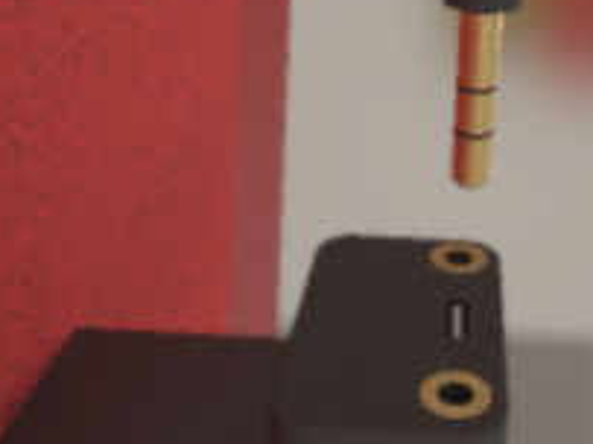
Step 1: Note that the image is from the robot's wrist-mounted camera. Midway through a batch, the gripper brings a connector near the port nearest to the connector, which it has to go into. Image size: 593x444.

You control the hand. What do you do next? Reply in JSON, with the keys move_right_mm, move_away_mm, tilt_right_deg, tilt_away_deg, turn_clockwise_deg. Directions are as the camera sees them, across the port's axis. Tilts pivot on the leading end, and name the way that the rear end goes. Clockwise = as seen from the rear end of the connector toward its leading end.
{"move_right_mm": 0.0, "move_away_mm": 0.1, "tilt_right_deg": 0, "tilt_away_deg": 0, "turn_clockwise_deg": 0}
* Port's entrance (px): (455, 394)
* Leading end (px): (469, 182)
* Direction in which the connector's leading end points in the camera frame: [-0.06, 0.92, 0.39]
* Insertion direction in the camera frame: [-0.06, 0.92, 0.39]
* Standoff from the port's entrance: 42.7 mm
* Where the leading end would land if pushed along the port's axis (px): (455, 394)
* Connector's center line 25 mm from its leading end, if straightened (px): (479, 35)
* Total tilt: 0 deg
